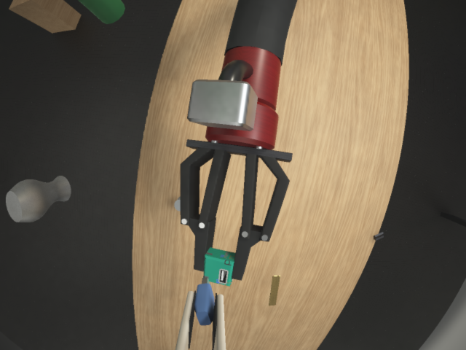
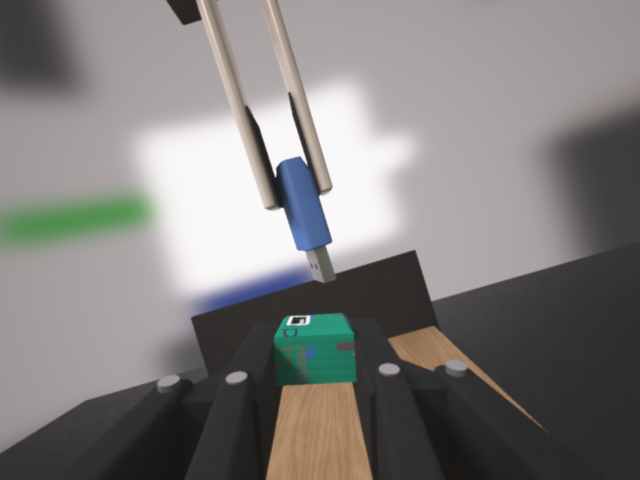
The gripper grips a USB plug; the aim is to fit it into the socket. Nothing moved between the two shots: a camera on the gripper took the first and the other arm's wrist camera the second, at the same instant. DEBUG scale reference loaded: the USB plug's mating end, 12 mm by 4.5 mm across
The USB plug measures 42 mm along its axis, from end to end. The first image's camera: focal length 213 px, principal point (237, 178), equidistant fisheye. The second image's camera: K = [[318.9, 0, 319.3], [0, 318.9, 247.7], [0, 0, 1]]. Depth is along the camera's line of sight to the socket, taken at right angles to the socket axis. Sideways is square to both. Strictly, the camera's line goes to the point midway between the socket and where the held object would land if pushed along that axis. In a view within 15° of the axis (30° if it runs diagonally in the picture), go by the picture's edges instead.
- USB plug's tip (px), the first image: (206, 283)
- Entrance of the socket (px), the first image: (223, 276)
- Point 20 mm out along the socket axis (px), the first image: (216, 291)
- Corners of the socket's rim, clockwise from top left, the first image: (220, 269), (227, 271), (225, 283), (219, 281)
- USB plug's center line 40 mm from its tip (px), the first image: (203, 316)
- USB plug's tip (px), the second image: (324, 279)
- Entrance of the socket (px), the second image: (298, 320)
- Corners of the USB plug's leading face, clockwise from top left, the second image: (313, 279), (324, 275), (336, 278), (324, 283)
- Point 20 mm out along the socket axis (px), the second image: (296, 262)
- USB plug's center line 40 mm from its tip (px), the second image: (289, 168)
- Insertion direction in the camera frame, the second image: [0.05, 1.00, -0.02]
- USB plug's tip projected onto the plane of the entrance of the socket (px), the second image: (326, 318)
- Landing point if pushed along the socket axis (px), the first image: (211, 274)

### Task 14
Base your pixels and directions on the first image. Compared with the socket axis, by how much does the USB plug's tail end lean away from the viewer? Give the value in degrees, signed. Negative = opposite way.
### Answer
-11

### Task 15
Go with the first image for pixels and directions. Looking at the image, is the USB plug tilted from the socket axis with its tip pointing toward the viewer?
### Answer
No

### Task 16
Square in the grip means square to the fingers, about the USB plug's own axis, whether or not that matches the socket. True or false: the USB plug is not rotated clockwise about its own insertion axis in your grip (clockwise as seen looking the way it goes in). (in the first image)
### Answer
True

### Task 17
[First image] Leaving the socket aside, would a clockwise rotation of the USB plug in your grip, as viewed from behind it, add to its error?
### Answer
No

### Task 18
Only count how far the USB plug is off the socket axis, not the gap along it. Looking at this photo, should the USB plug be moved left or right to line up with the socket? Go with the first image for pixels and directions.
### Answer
It should be moved right.

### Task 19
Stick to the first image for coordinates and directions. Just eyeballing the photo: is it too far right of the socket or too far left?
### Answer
It's too far left.

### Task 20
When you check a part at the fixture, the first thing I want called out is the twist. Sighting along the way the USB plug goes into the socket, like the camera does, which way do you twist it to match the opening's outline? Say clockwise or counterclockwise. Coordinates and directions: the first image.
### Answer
clockwise

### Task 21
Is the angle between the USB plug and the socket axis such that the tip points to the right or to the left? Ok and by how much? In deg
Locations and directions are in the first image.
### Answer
Left, 12°

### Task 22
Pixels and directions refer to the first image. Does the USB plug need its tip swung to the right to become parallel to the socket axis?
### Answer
Yes

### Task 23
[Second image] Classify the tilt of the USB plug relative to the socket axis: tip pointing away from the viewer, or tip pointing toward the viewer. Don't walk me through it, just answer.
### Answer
Away

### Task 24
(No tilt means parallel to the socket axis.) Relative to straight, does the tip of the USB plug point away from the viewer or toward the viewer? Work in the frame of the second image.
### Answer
away
